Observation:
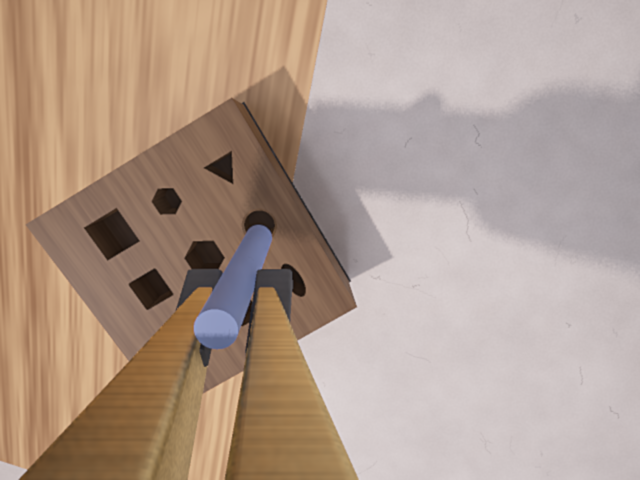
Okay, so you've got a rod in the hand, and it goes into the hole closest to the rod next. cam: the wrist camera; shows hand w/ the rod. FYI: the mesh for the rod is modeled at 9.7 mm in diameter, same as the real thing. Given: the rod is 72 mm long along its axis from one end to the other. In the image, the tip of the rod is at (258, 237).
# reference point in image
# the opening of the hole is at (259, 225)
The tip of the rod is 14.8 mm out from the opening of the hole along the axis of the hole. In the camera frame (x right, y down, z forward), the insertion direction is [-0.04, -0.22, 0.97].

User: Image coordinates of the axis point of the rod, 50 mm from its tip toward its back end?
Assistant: (234, 289)

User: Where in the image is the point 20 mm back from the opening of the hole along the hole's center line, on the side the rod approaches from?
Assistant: (254, 236)

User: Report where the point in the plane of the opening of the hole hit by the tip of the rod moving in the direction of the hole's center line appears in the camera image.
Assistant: (262, 229)

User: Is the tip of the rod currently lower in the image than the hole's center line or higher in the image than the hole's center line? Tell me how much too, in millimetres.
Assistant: lower, 1.7 mm

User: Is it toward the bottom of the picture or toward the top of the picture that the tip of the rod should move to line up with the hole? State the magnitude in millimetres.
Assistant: up, 1.7 mm

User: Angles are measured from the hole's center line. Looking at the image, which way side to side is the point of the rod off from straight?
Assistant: Right

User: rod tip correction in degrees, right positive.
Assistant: -2

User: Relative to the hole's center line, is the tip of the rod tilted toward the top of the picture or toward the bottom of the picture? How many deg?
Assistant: up, 4°

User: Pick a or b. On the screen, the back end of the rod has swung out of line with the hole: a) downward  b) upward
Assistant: a
